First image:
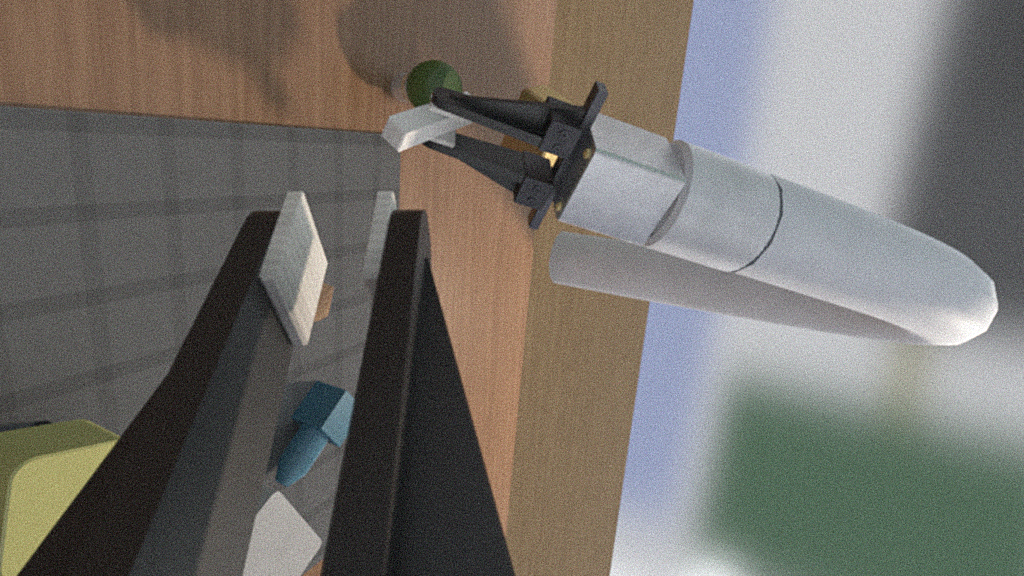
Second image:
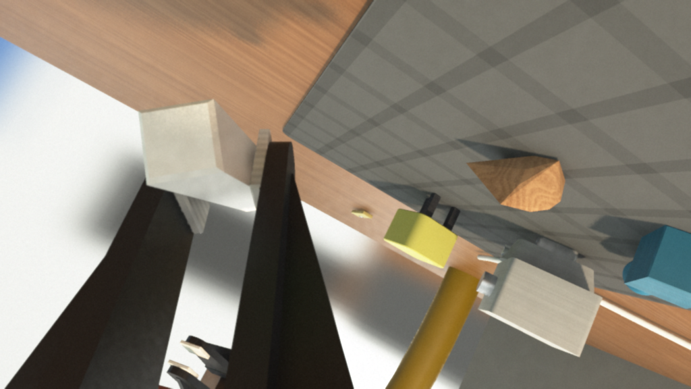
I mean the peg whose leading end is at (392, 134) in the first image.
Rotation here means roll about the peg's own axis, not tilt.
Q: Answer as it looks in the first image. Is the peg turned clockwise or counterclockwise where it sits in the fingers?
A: Clockwise
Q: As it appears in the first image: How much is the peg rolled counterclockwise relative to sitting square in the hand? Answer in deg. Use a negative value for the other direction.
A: -9
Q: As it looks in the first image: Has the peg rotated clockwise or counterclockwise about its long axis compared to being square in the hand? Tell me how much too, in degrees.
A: Clockwise, 9°
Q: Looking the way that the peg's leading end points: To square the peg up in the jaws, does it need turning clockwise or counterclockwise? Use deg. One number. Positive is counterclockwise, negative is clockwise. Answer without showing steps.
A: -9
